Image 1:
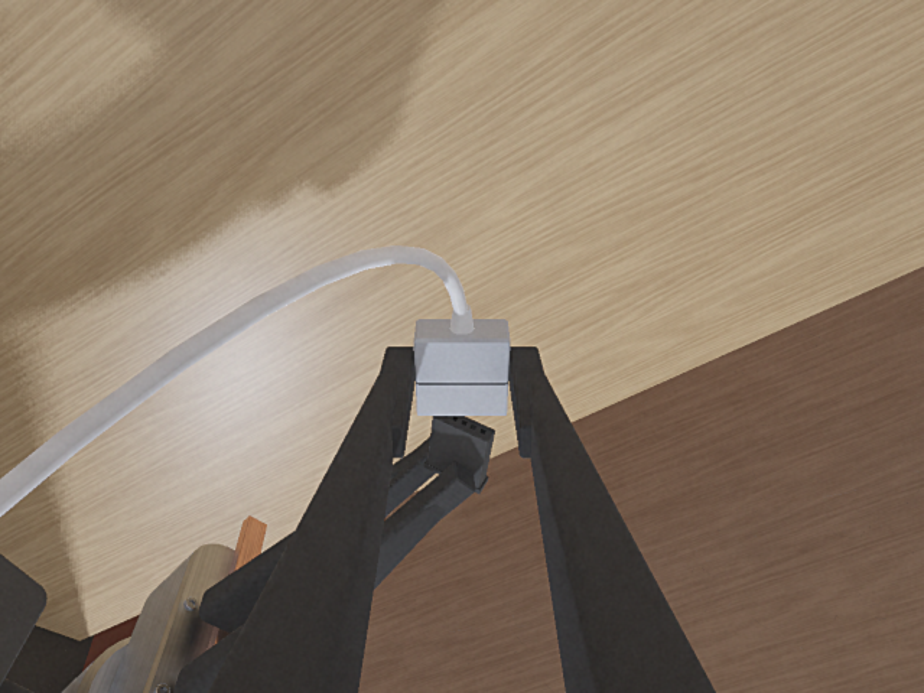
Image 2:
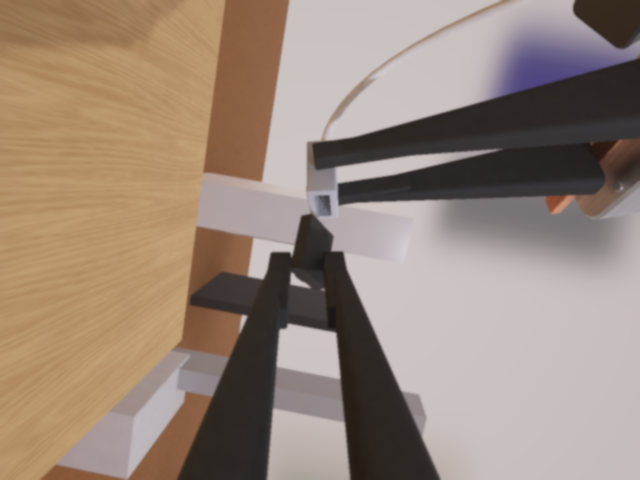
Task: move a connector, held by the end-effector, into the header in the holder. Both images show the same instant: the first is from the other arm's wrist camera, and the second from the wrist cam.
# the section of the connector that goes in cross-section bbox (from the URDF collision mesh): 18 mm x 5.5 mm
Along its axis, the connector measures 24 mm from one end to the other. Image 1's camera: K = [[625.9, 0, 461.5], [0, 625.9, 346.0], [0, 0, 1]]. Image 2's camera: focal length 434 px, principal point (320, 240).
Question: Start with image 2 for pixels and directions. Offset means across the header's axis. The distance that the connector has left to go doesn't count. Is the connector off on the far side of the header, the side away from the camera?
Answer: Yes

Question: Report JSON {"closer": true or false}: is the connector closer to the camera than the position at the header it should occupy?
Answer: {"closer": false}

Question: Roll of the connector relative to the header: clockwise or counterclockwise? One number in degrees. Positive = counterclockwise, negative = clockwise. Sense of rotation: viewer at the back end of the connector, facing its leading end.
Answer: +27

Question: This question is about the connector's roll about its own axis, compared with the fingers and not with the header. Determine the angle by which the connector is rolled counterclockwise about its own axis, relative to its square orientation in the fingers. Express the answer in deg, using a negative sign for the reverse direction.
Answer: +31

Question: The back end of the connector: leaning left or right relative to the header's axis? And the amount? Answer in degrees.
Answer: left, 10°

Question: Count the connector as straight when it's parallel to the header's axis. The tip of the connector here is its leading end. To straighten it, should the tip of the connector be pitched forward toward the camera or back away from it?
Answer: The tip should be pitched forward toward the camera.

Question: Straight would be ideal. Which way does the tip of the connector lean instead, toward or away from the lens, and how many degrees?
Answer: Away from the lens, 6°
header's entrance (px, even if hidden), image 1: (461, 403)
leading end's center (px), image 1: (464, 422)
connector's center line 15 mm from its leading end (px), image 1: (458, 456)
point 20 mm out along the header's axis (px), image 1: (461, 458)
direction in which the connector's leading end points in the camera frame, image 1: [0.11, -0.75, -0.65]
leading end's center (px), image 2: (318, 225)
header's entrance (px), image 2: (323, 206)
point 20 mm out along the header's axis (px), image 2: (323, 252)
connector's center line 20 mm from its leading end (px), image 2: (309, 270)
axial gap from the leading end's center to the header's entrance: 8.3 mm
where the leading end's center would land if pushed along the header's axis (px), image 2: (317, 207)
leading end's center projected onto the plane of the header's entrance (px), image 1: (464, 399)
